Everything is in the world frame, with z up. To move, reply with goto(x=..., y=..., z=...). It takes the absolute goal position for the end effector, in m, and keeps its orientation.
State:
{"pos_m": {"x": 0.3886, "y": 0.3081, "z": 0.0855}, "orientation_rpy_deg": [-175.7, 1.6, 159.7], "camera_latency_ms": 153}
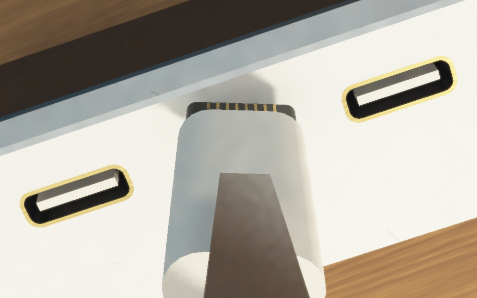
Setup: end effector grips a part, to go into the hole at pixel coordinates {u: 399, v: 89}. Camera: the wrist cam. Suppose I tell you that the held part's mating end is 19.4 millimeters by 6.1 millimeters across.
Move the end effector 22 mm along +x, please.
goto(x=0.4106, y=0.3081, z=0.0855)
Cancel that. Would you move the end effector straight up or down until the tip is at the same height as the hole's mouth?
goto(x=0.3886, y=0.3081, z=0.0829)
